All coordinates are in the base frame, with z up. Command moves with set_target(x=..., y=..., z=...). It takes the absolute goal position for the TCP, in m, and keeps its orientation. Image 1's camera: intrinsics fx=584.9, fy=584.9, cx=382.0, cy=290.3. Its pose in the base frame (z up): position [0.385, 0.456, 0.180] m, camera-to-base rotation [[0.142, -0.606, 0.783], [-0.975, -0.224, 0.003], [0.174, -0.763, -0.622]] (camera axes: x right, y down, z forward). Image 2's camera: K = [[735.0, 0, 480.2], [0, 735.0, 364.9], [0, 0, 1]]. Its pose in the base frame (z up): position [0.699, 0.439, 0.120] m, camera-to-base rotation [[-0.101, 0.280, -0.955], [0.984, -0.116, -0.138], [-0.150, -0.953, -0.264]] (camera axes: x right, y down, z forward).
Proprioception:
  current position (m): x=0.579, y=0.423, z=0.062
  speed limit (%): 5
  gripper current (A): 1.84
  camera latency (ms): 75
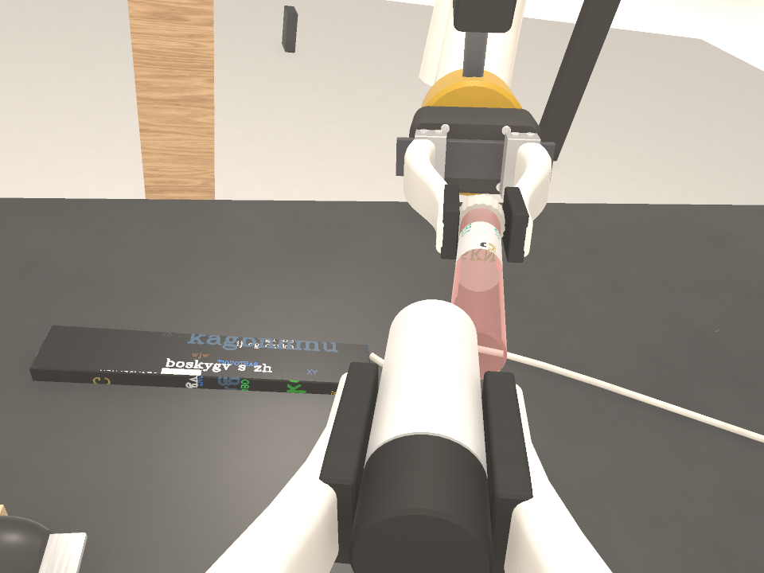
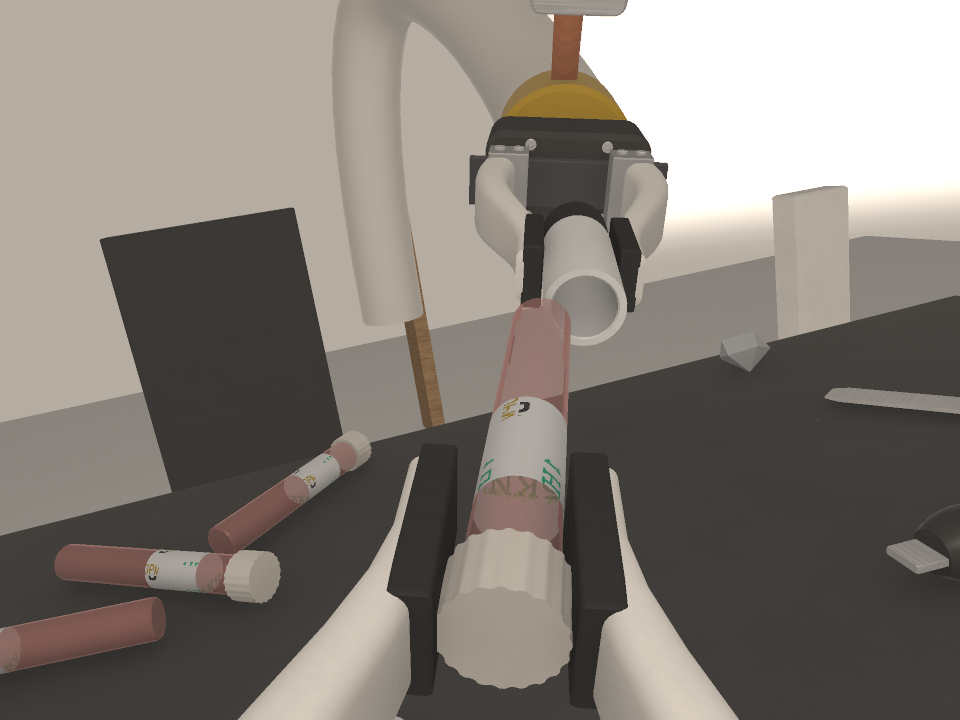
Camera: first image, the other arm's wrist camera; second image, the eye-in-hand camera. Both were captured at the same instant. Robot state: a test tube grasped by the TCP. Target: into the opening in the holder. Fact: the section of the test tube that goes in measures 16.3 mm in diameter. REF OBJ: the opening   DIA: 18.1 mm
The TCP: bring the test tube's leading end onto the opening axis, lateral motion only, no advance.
set_target(x=0.580, y=0.435, z=0.065)
